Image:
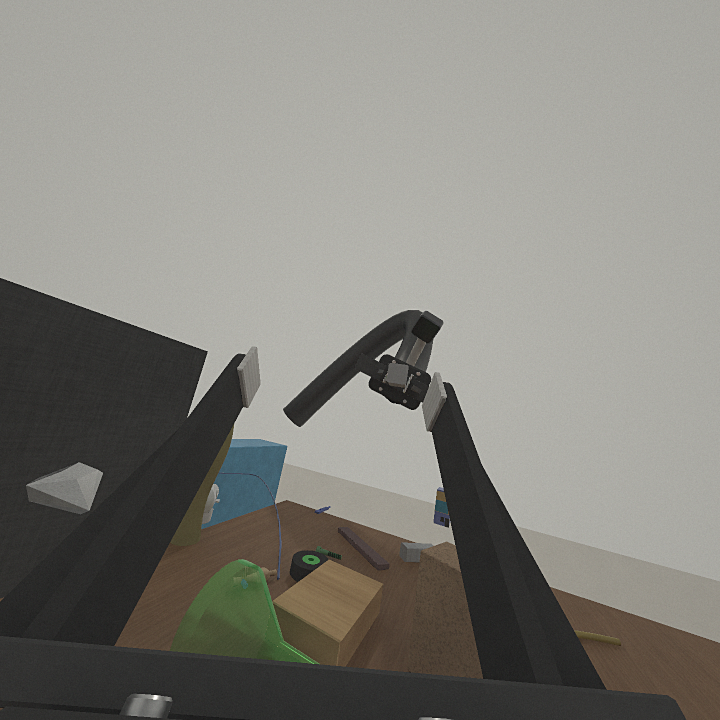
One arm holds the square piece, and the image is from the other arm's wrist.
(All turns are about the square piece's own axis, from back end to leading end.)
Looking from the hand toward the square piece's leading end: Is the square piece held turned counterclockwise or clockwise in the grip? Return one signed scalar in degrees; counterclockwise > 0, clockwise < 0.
-18

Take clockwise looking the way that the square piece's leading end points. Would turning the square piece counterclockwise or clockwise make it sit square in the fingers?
Counterclockwise

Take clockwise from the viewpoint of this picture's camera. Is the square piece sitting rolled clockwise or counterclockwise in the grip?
Counterclockwise

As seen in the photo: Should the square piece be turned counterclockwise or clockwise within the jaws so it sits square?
Clockwise
